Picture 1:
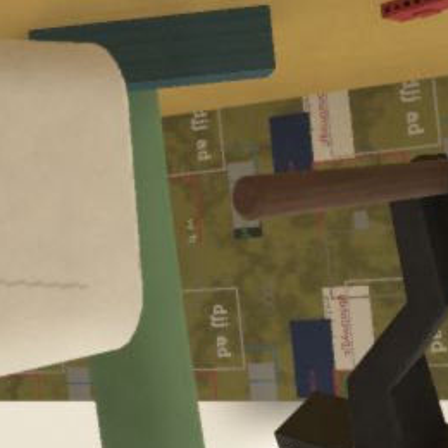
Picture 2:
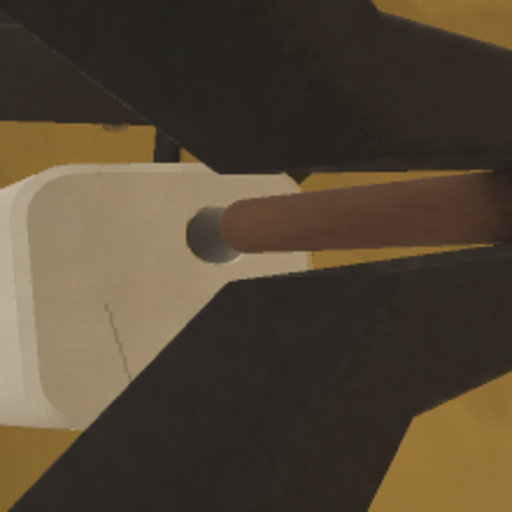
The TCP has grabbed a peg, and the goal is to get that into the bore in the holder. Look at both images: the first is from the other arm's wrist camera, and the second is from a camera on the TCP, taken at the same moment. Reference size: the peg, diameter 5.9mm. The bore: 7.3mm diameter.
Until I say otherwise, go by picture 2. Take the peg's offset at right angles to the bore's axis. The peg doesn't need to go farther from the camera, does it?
Yes, it does.
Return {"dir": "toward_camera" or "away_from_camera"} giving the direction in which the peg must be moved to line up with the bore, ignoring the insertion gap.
{"dir": "away_from_camera"}
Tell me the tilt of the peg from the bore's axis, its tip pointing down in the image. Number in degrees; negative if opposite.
-4
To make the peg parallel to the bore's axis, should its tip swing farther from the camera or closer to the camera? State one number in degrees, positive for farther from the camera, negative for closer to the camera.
-1
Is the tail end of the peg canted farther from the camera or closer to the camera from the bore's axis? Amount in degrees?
closer, 1°
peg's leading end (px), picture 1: (244, 198)
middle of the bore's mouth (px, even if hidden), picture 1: (88, 156)
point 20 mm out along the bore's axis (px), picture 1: (223, 149)
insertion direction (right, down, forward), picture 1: [-0.82, 0.08, -0.57]
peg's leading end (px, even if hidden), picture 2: (245, 226)
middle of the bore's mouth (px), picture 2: (219, 235)
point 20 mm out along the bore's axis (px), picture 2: (291, 218)
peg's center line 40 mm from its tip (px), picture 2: (454, 210)
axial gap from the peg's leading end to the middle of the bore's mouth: 23.7 mm
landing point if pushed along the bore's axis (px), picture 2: (161, 245)
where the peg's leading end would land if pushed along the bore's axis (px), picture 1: (89, 215)
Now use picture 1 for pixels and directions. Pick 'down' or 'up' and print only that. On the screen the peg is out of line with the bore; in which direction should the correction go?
up
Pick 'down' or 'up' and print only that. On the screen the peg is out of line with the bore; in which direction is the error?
down
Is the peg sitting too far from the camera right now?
Yes
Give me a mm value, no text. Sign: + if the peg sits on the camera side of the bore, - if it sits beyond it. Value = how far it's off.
-0.9
